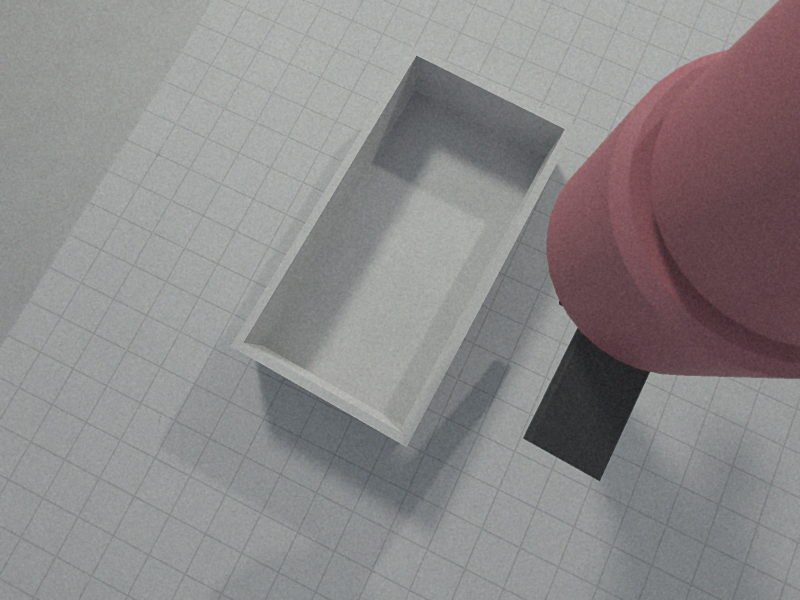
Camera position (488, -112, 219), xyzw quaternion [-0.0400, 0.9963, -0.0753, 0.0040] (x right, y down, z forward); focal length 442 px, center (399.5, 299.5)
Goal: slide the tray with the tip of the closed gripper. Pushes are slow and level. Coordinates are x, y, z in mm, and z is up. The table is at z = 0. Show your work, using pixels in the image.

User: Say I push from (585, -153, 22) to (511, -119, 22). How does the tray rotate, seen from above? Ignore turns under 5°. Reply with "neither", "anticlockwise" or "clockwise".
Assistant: Center of mass: (409, 244)
Path: (194, 260) to (350, 347)
Looking along the push, its line passes 57 mm right of the center of mass.
Pushing on the right turns it counterclockwise.
Answer: anticlockwise
